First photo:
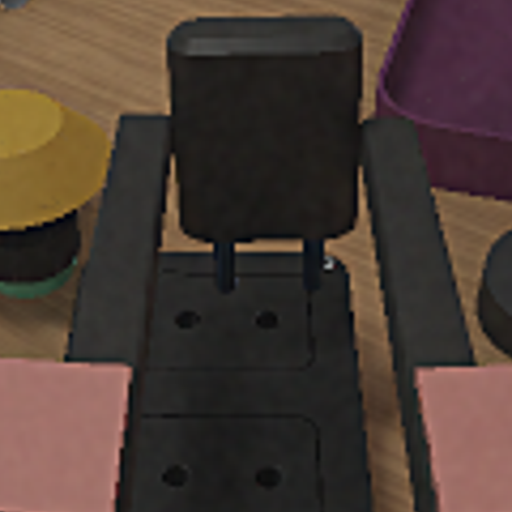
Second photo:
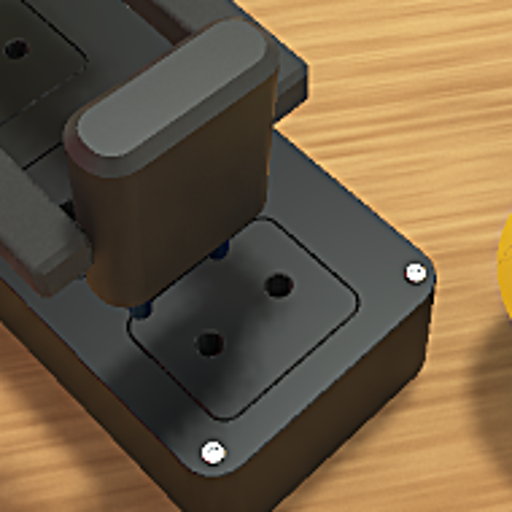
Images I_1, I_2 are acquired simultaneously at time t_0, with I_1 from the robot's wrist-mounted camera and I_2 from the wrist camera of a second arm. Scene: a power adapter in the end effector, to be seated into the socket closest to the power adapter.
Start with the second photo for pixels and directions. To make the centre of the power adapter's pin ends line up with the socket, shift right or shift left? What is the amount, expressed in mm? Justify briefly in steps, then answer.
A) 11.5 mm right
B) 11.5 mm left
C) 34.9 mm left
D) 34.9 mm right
Bottom at (179, 280), socket at (244, 313)
Gap along the axis ≈ 17.5 mm
Pushed straight in, it lands at (188, 323)
Its miss has a component of 57.2 px left
Scale that way ≈ 4.98 px/mm
Offset = 57.2 / 4.98 = 11.5 mm
=> A
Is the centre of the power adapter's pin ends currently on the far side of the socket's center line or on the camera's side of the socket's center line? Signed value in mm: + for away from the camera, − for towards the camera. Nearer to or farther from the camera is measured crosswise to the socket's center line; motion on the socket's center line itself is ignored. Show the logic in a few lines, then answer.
The second photo: bottom at (179, 280), socket at (244, 313)
The first photo: bottom at (269, 287), socket at (226, 319)
Let g be the gap along the axis, d the offset away from the second photo's camera, and s the offset to the right in the second photo
s ≈ -11.5 mm
In the second photo it looks 7.9 mm out along the axis: 0.48 g + 0.88 d + 0.04 s = 7.9
In the first photo it looks 6.9 mm out along the axis: 0.67 g - 0.6 d + 0.43 s = 6.9
Solving: g = 17.6 mm, d = -0.1 mm
=> -0.1
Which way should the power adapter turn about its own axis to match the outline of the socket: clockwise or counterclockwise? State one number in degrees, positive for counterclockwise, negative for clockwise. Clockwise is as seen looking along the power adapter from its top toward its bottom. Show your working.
Across its bottom, its midline runs from (131, 317) to (224, 245)
Matched to the socket, that would run from (131, 317) to (224, 245)
So it's rolled about 0°
=> 0
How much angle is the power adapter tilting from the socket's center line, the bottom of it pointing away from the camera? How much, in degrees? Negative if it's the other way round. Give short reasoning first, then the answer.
If it were straight, the power adapter would be seen about 31° from end-on
It's seen about 27° from end-on
Its top leans 31 - 27 = 4° towards the camera, so its bottom points away from the camera
=> 4
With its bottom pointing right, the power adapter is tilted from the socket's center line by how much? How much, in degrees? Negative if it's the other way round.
-5
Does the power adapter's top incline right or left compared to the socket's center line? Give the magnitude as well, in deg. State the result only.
Right, 5°
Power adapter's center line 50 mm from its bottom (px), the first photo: (265, 88)
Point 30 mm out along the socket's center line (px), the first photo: (225, 226)
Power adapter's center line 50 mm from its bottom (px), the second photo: (175, 134)
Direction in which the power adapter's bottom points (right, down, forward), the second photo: [-0.12, 0.52, 0.84]
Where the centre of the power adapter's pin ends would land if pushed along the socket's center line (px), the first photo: (268, 339)
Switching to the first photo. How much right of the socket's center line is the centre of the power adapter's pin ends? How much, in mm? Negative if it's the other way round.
9.6
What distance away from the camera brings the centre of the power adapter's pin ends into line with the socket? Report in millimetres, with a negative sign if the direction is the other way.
6.3
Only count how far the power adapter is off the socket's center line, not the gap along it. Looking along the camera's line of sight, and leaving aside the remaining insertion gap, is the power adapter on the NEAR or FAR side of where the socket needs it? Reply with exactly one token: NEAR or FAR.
NEAR
